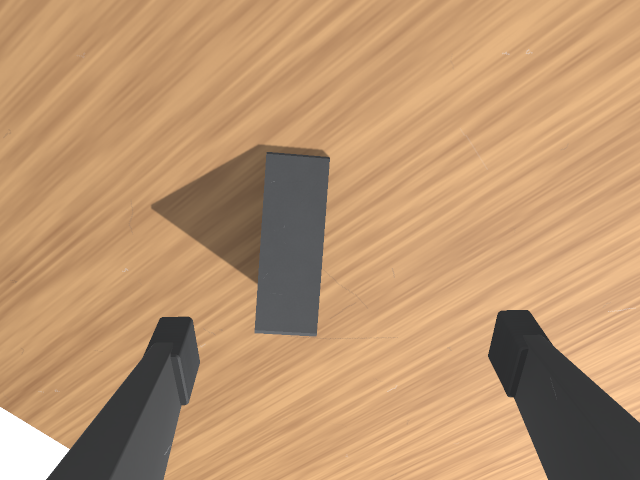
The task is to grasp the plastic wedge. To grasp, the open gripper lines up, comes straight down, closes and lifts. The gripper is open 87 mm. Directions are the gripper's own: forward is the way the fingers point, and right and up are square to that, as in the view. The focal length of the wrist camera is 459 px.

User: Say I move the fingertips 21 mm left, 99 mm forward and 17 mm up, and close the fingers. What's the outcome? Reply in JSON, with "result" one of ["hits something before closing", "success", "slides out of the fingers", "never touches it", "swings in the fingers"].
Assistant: {"result": "never touches it"}

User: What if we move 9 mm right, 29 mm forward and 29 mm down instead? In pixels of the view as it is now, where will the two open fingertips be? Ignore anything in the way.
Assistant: (247, 347) and (476, 342)
